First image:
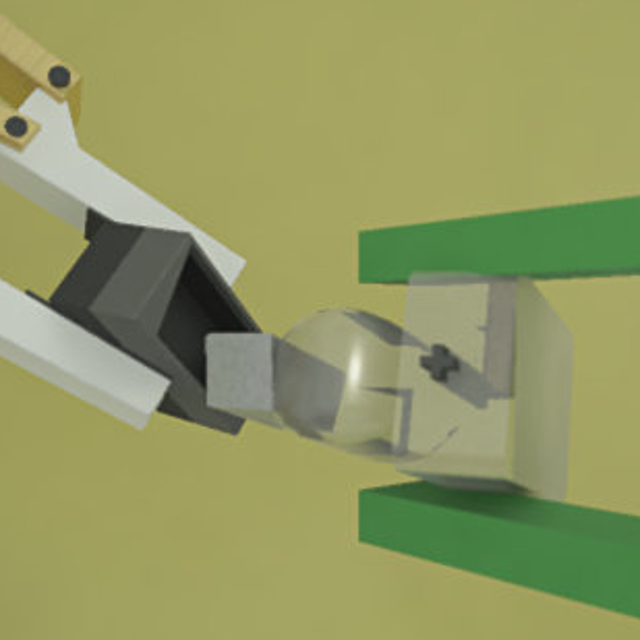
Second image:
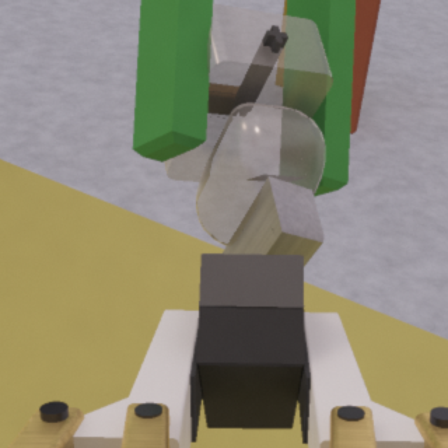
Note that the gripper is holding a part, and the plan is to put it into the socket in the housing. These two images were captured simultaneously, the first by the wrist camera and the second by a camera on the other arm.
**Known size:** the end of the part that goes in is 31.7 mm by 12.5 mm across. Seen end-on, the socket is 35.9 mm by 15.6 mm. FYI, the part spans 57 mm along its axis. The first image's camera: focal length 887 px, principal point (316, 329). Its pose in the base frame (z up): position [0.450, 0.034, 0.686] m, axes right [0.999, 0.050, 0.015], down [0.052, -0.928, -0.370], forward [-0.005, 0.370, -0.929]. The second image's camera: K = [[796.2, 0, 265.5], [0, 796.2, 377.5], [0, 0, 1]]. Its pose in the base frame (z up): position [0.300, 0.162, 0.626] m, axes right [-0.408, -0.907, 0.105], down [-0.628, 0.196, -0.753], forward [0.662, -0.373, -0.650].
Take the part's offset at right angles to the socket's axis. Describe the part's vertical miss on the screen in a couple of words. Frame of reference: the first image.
Too far down
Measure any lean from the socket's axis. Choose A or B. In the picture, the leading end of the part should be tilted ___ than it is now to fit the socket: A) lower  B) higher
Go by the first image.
B
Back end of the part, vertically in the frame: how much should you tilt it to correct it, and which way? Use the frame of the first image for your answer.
11°, down
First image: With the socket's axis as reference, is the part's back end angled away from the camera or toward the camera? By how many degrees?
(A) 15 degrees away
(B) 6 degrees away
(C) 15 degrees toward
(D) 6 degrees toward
B
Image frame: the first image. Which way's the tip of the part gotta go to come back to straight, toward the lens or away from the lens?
Away
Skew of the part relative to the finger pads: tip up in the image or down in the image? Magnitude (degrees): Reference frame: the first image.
0 degrees
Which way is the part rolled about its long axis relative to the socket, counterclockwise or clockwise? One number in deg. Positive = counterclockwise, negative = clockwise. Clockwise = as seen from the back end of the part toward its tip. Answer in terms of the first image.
21
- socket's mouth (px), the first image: (216, 340)
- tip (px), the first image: (244, 386)
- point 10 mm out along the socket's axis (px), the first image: (255, 349)
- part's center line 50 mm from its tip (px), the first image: (503, 394)
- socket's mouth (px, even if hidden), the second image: (251, 299)
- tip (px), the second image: (279, 268)
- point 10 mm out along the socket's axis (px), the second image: (252, 259)
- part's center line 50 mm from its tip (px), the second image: (238, 98)
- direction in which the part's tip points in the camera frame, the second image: [0.21, 0.91, -0.35]
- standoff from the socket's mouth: 9.6 mm
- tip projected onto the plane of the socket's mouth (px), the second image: (279, 306)
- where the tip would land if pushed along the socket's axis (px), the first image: (207, 376)
